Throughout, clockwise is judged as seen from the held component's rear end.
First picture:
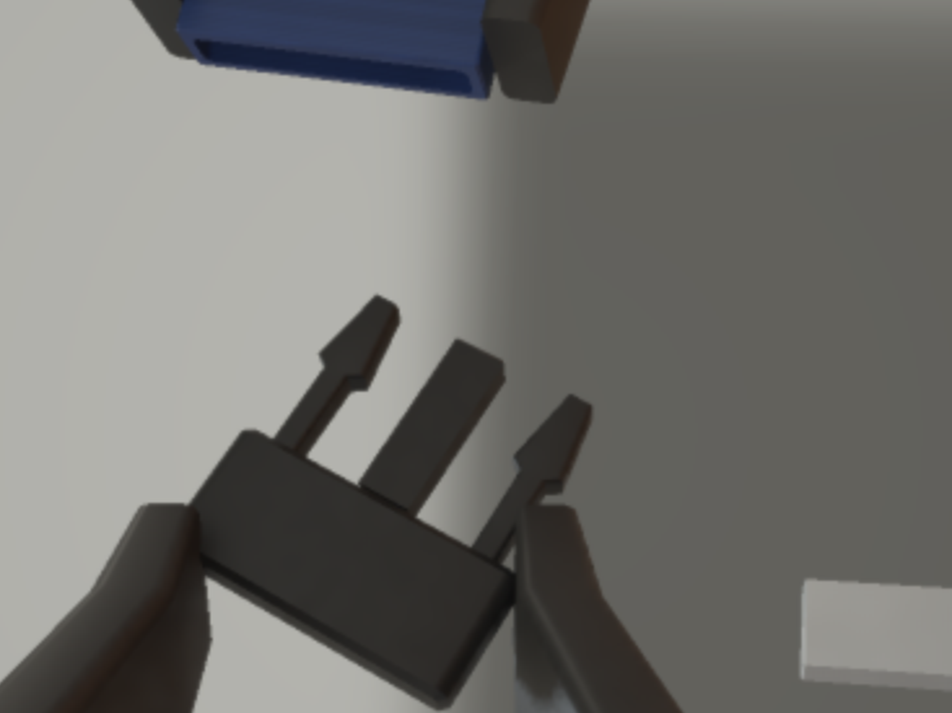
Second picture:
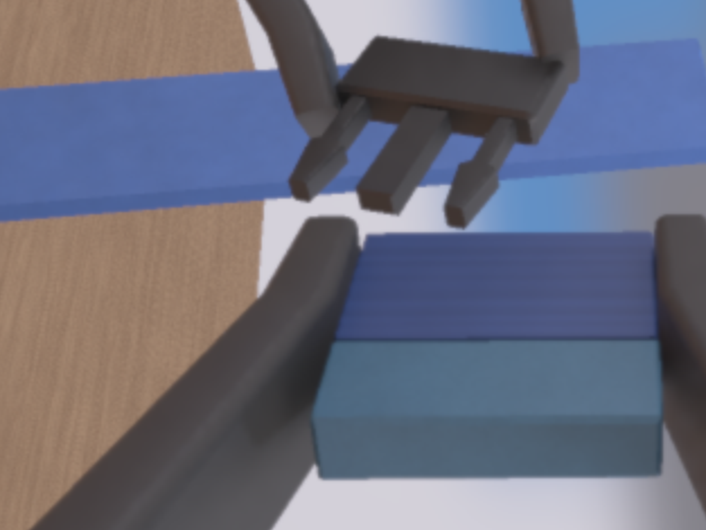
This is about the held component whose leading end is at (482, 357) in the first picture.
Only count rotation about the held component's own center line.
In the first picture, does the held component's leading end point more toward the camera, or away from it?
Away

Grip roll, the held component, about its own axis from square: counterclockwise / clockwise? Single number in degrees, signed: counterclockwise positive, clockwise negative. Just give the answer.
+4

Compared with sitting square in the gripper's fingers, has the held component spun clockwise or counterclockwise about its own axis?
Counterclockwise
